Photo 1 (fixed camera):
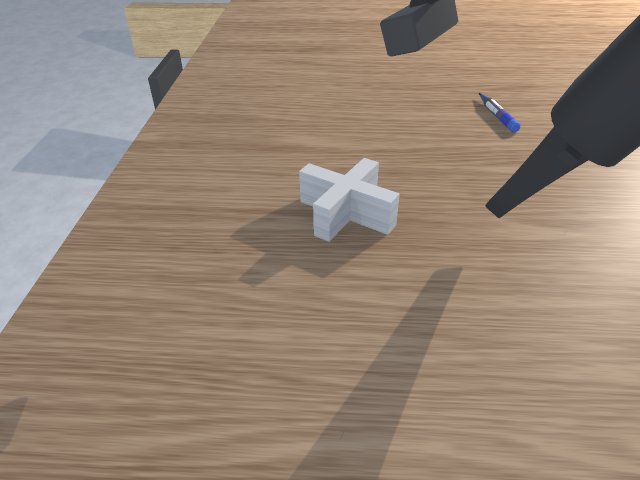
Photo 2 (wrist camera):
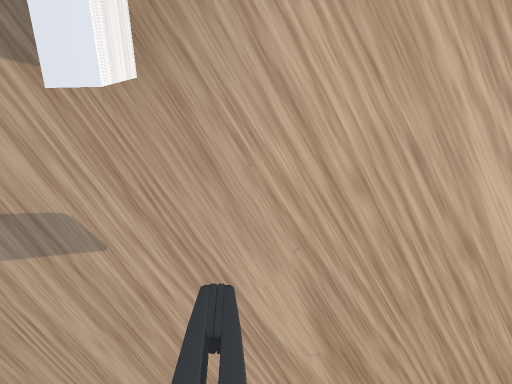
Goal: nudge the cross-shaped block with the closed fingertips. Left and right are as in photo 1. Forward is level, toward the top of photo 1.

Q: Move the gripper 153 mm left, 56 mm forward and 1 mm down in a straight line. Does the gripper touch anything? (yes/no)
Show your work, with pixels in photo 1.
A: Path of the gripper's tip: (493, 209) to (291, 172)
Height above the table: 25 mm to 24 mm
After 82 mm, a finger hits the cross-shaped block at (394, 191).
Answer: yes
